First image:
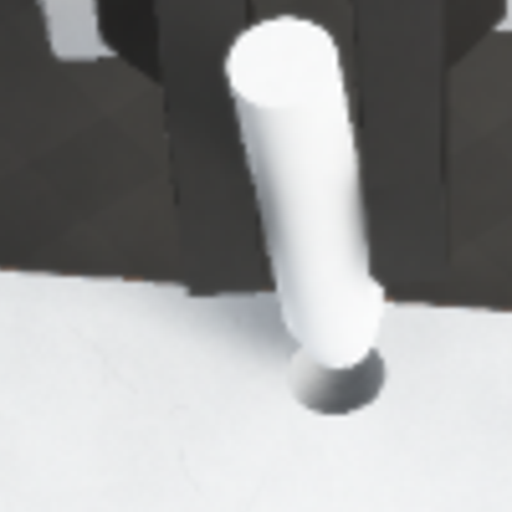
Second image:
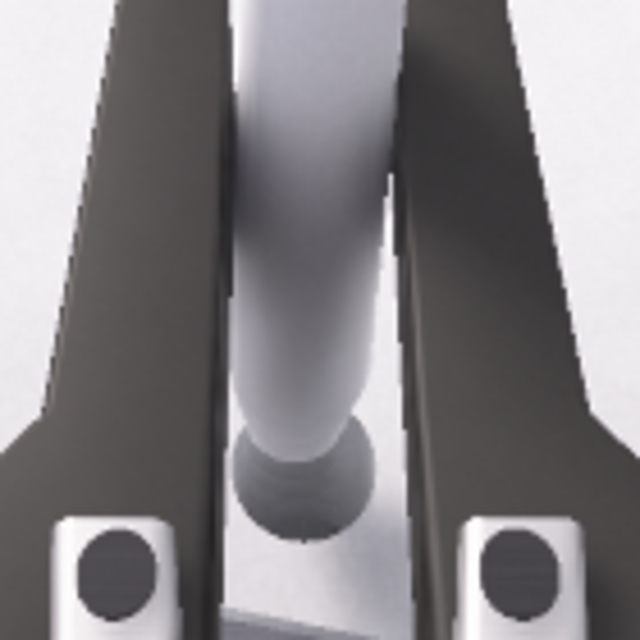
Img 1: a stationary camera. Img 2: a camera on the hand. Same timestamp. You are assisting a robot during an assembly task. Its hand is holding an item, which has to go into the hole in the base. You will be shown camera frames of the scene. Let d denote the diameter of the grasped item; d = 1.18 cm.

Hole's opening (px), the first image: x=336, y=374
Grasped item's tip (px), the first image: x=339, y=339
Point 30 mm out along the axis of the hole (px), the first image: x=322, y=215
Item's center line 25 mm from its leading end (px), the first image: x=315, y=221
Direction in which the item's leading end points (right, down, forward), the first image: [0.07, 0.55, 0.83]
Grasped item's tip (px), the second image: x=293, y=414
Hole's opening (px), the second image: x=303, y=465
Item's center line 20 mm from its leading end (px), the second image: x=306, y=234
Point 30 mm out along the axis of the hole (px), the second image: x=299, y=228
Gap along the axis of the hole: 6.9 mm
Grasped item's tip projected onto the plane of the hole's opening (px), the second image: x=294, y=465
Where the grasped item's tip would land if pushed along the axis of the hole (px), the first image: x=342, y=374
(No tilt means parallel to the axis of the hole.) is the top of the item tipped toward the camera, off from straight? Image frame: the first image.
yes
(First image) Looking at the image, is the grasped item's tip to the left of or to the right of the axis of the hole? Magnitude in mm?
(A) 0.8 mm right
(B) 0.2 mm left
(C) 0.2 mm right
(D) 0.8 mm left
A
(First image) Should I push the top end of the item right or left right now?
Right
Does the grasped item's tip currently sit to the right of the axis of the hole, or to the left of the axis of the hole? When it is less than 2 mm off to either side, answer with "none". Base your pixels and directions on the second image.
none
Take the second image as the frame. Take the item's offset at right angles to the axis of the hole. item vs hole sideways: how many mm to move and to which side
0.8 mm, right
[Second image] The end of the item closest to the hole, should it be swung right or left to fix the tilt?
It should be swung right.
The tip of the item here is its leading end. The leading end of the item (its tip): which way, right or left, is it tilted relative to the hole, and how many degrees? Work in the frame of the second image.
Left, 4°
